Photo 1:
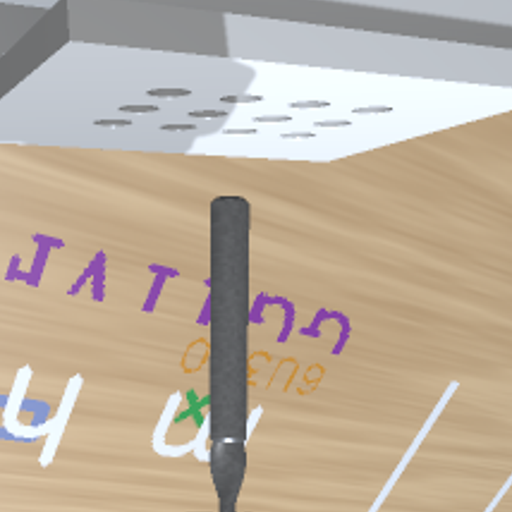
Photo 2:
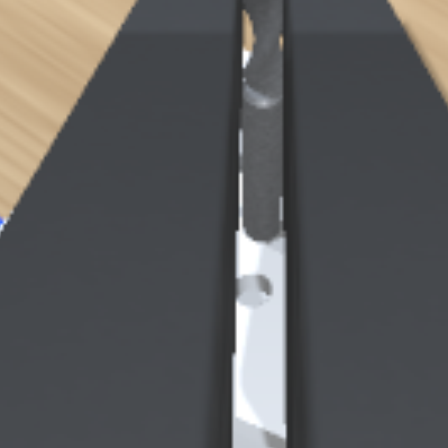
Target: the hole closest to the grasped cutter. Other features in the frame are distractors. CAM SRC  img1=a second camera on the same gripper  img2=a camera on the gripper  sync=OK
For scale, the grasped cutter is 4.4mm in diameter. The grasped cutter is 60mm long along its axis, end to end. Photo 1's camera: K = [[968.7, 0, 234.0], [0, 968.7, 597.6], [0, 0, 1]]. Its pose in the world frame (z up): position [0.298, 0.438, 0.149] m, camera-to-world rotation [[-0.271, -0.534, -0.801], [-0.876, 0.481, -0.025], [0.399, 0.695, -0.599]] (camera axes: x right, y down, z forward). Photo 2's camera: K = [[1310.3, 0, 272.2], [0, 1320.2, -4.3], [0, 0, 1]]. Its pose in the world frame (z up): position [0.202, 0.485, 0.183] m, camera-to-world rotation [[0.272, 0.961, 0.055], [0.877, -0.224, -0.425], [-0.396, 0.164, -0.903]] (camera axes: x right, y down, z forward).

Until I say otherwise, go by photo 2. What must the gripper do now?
Swing the grasped cutter's back end 7° away from the viewer, pivoting on its leading end. Shift the grasped cutter 1.5 mm to the left and 1.5 mm toward the viewer. Then slide it straight in.
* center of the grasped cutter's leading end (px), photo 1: (230, 199)
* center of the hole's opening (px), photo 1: (241, 99)
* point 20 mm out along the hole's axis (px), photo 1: (244, 293)
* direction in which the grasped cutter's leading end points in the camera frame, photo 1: [0.01, -0.99, -0.17]
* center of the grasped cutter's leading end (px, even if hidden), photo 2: (261, 227)
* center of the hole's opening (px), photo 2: (252, 289)
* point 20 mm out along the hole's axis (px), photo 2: (246, 181)
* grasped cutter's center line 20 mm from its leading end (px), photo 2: (263, 126)
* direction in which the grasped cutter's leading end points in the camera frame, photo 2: [-0.01, 0.64, 0.76]
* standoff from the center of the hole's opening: 9.8 mm
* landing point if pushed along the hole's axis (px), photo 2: (264, 277)
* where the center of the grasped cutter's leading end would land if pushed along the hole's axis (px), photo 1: (228, 103)

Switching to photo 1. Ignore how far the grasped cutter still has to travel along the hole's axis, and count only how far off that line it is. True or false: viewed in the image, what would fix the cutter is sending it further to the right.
True

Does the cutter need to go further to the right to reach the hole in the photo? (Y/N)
Y
